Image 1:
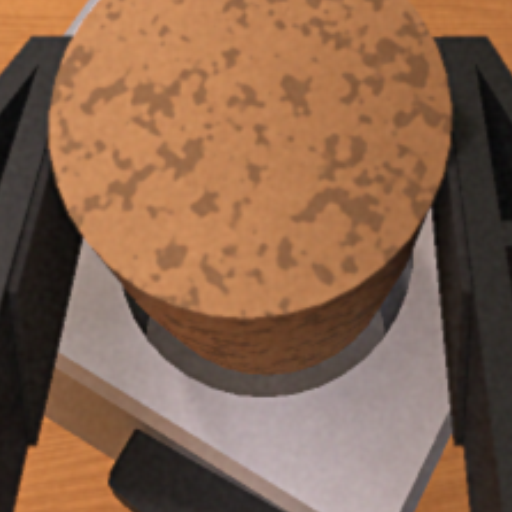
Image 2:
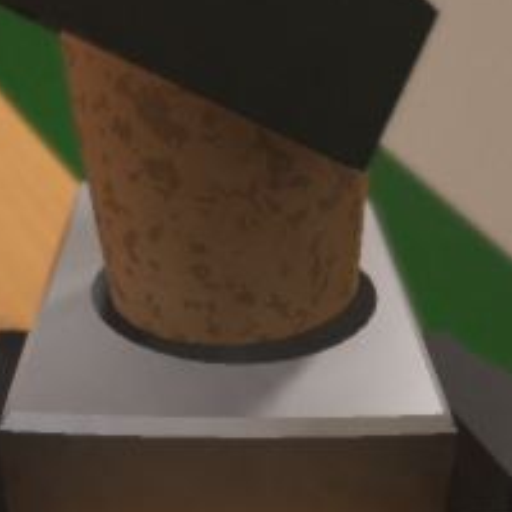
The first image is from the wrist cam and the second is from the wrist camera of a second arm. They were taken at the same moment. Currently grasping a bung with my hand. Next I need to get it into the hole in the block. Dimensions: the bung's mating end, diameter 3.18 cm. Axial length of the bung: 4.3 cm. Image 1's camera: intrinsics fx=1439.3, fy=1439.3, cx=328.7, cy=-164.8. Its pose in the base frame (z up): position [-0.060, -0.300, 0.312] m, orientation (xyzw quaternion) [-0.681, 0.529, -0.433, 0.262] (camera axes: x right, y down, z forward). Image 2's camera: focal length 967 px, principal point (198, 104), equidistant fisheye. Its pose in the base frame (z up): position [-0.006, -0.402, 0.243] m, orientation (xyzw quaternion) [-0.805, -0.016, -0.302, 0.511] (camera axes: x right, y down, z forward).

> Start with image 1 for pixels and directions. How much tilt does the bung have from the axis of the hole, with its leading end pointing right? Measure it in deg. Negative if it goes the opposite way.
+2.3
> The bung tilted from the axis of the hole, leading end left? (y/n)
no
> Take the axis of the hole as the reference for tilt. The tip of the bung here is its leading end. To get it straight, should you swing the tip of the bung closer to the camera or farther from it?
closer
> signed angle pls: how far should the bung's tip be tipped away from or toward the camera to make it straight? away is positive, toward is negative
-3.6°
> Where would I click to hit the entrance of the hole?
(266, 242)
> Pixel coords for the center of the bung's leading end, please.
(269, 241)
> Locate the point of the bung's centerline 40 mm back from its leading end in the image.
(252, 123)
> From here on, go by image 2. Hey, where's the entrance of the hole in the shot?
(234, 288)
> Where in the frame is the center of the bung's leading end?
(234, 281)
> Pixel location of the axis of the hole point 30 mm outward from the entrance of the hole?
(240, 30)
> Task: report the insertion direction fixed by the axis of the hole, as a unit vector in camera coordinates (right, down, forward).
[-0.01, 0.96, 0.29]
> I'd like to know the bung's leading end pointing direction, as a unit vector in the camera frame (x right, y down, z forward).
[0.07, 0.96, 0.29]
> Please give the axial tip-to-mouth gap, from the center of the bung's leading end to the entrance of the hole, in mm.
1.1 mm
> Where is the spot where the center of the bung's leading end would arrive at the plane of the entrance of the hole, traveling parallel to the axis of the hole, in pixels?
(234, 290)
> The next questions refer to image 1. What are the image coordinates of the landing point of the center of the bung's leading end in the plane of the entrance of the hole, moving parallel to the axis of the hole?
(269, 244)
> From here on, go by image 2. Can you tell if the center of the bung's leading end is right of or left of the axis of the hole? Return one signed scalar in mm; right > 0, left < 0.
0.0
